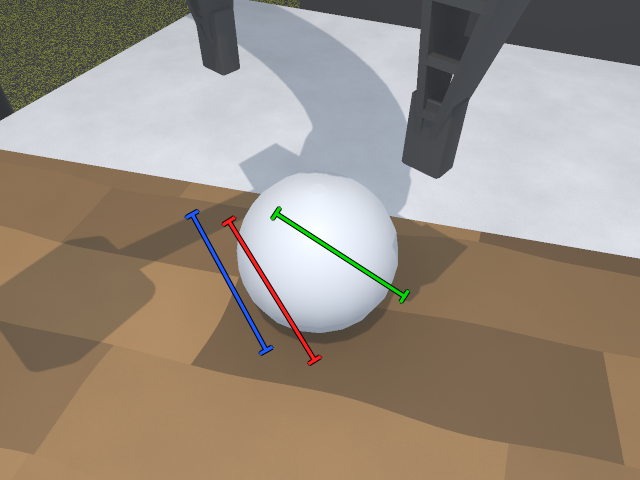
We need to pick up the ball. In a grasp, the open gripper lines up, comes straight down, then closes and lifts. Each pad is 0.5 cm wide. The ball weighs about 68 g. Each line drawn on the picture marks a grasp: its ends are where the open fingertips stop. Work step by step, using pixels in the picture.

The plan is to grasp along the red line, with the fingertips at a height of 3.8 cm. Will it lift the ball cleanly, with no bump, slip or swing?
Open fingertips: (228, 221) and (314, 360)
Way in: clear.
The fingers overlap it by 1.1 cm from their tips.
They only catch its edge, so the first finger pushes it aside.
Answer: No
